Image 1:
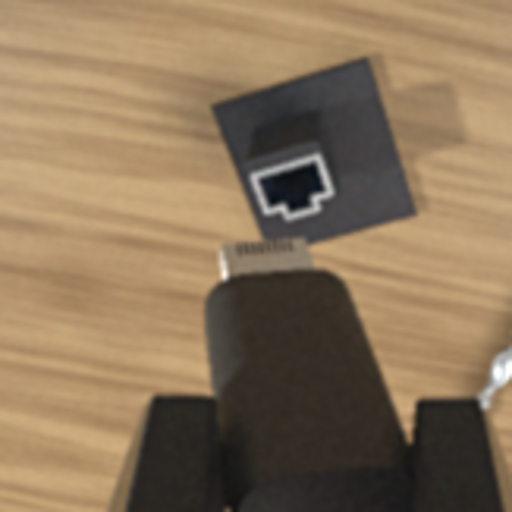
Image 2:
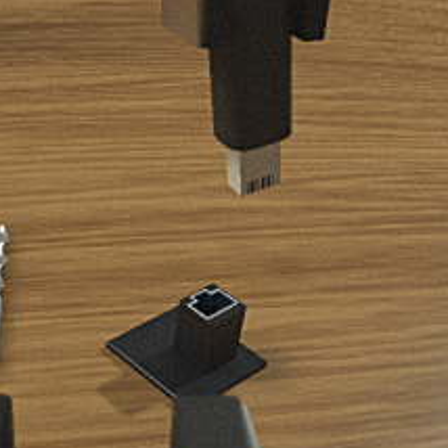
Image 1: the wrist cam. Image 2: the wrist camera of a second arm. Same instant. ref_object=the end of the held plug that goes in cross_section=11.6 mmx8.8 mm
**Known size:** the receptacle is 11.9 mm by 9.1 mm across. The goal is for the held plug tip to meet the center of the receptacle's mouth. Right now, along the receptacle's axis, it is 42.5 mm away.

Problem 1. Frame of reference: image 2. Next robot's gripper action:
Swing the held plug's back end 9° to the right and 5° away from the viewer, pivoting on its tip. Twist it 18° anticlockwise, as seen from its back end. Move the held plug 5.3 mm to the left and 3.8 mm away from the viewer. Then slide it straight in.
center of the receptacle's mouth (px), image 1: (292,184)
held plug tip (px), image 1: (263,261)
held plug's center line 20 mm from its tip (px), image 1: (282,339)
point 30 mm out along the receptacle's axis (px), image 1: (283,259)
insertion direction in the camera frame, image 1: [0.05, -0.54, 0.84]
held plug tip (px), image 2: (254,184)
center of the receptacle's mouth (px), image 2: (213,303)
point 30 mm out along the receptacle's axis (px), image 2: (228,214)
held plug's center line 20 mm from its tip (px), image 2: (252,116)
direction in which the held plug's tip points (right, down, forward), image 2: [0.15, 0.72, 0.68]
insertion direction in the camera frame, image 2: [-0.04, 0.76, 0.65]
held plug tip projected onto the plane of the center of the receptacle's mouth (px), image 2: (229,315)
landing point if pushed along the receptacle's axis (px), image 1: (280,154)
